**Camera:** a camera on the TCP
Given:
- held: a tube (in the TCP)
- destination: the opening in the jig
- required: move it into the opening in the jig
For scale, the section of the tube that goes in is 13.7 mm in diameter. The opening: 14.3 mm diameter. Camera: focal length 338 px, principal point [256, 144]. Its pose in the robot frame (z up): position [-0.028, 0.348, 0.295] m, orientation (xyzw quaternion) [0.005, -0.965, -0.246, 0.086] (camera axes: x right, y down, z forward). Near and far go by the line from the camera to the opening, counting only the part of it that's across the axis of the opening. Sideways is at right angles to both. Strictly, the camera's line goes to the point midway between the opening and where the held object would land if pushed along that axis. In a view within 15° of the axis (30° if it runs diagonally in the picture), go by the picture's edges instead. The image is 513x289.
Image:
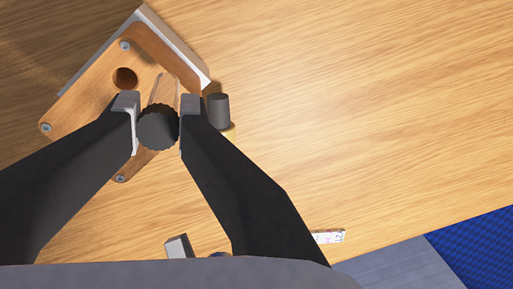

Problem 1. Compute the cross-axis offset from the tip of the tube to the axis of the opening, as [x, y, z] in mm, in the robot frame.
[25.7, 3.6, 0.0]
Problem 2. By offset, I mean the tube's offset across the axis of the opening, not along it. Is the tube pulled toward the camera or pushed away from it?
pulled
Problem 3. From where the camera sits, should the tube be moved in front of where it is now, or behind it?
behind
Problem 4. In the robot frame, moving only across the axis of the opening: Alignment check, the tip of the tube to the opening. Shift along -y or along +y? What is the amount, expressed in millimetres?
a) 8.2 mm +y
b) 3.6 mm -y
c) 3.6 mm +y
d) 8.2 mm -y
c
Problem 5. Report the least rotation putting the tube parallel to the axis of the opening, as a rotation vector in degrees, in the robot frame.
[0, 0, 0]
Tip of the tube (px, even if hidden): [167, 83]
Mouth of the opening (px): [124, 79]
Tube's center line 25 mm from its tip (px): [163, 100]
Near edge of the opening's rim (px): [128, 68]
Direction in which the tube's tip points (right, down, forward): [-0.16, -0.48, 0.86]
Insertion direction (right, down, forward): [-0.16, -0.48, 0.86]
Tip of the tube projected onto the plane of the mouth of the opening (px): [169, 73]
